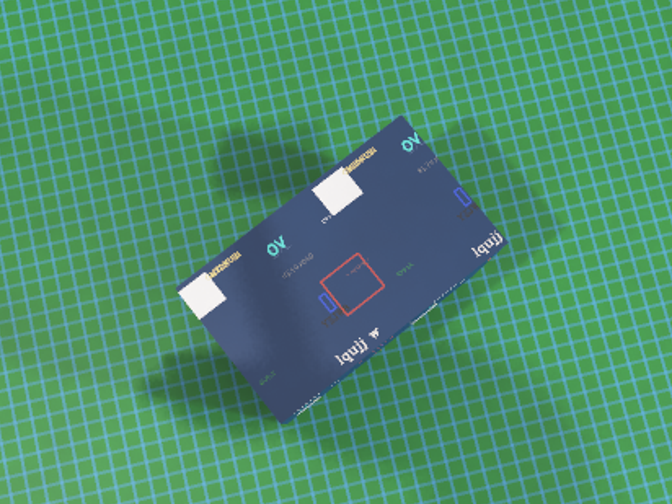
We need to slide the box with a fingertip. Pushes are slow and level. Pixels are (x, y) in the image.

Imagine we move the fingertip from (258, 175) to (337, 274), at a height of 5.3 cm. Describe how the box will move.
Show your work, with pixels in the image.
In the image, it goes mostly down.
The center of mass is at (339, 282).
The push's line passes through the center of mass.
Pushing down, through the center of mass, slides it with almost no turn.
Answer: It slides along with almost no turn.
